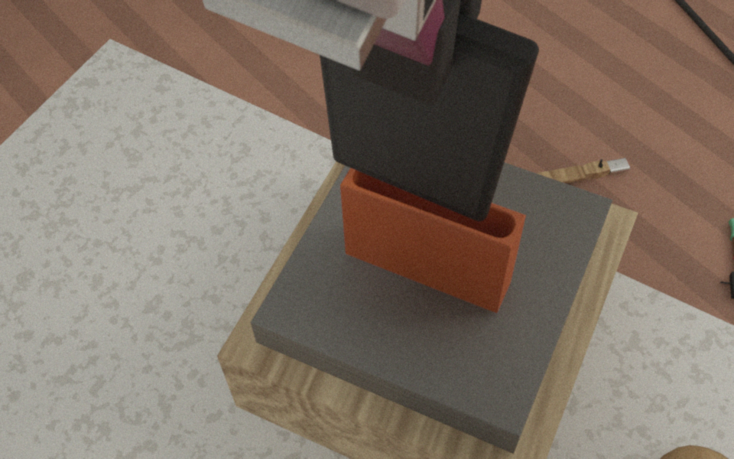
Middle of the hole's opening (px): (431, 199)
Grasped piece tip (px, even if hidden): (409, 183)
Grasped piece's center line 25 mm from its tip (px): (412, 150)
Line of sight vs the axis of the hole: 35°
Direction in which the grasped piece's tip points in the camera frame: [0.02, 0.33, 0.94]

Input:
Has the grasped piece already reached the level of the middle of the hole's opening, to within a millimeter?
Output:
No
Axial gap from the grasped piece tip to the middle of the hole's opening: 11 mm
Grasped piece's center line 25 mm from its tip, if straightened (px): (411, 132)
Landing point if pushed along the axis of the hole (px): (409, 204)

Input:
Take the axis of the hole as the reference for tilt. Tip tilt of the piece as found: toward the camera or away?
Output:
As found, the tip is tilted 14° away from the camera.

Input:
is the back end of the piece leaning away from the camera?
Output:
no

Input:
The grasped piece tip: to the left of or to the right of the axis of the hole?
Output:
Left

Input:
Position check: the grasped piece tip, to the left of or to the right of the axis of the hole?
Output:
Left

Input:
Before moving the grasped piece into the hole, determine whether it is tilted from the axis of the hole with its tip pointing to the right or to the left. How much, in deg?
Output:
1° left

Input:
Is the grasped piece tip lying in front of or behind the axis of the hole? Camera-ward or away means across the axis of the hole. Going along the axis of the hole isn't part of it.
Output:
In front

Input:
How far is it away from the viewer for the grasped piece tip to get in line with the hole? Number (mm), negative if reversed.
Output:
+2
